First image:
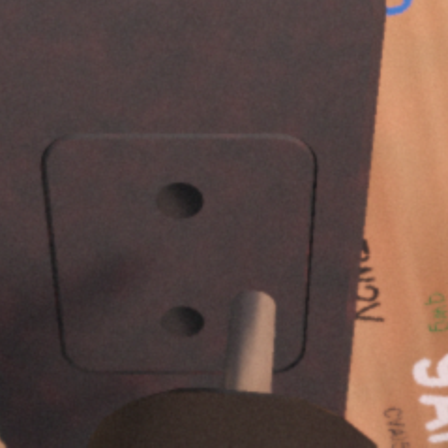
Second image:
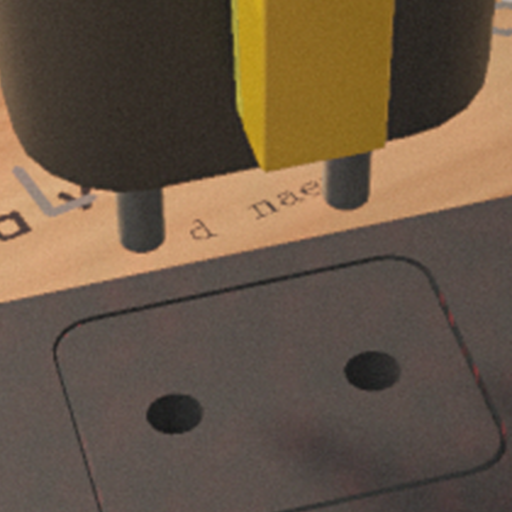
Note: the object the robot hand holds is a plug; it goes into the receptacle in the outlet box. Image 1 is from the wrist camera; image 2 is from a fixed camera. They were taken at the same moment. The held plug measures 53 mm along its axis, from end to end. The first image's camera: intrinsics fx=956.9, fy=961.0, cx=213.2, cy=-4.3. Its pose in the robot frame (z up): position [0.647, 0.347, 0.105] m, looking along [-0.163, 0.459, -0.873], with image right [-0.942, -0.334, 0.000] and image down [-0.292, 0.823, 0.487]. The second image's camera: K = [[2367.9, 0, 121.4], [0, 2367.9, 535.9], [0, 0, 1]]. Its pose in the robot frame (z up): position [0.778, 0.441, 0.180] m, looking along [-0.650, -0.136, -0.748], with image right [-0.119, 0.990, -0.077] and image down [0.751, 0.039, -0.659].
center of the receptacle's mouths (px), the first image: (181, 264)
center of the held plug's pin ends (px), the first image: (251, 369)
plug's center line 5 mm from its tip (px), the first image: (248, 411)
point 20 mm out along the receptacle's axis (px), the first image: (175, 413)
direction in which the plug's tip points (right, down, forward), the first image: [0.11, -0.49, 0.87]
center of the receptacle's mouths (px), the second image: (274, 392)
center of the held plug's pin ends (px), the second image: (244, 218)
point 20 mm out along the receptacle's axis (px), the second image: (267, 229)
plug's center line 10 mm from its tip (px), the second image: (243, 138)
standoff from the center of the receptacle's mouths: 15.0 mm
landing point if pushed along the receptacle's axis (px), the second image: (250, 337)
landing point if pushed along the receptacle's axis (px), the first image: (247, 262)
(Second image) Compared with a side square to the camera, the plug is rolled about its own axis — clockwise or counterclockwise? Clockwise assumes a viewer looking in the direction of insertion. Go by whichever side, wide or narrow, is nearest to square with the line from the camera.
counterclockwise
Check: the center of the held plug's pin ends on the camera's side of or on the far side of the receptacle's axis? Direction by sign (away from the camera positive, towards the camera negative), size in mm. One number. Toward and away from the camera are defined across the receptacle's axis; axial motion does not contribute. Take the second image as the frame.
7.4
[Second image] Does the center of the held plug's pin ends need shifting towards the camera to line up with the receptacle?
yes
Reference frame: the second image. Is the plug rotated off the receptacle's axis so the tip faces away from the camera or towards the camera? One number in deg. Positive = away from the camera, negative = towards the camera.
5.9
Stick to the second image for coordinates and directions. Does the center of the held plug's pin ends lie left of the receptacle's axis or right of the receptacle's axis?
left
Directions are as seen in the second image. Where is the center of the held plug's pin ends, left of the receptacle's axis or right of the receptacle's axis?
left
